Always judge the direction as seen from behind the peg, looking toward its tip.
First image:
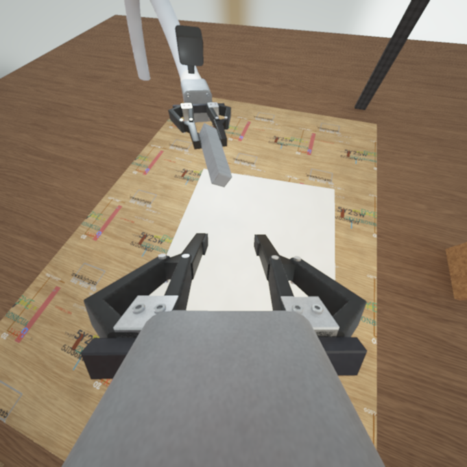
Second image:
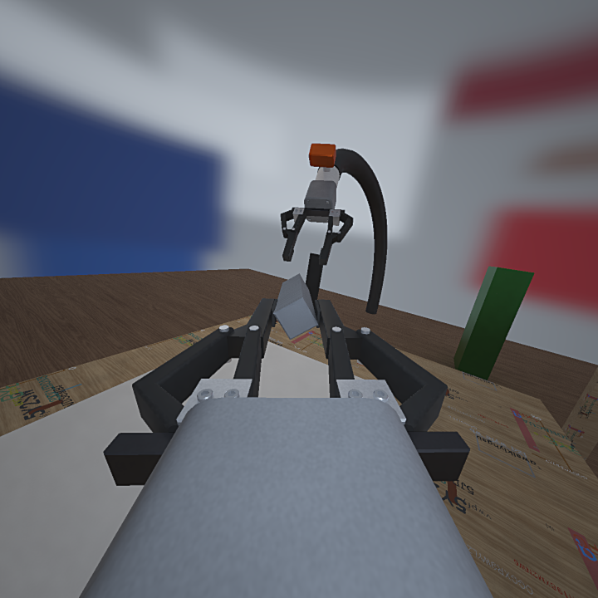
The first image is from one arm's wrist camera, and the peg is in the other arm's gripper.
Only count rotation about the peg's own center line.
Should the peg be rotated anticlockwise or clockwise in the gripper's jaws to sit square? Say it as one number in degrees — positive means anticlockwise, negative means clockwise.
-31
